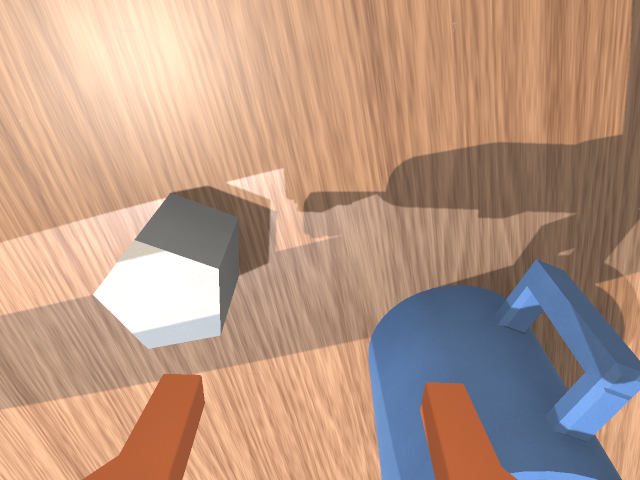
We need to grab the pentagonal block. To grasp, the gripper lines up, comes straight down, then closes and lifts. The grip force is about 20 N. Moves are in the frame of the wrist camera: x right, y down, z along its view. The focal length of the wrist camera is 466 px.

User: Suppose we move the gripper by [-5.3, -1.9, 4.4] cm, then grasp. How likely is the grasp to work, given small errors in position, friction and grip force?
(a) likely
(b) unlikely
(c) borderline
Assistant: a

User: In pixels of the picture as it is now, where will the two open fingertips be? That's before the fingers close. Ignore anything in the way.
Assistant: [79, 293] and [239, 298]

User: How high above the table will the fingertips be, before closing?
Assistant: 3.6 cm

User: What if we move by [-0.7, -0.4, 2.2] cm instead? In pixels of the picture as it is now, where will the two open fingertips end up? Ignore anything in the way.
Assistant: [199, 352] and [384, 358]

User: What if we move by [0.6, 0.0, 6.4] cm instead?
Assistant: [260, 337] and [402, 341]
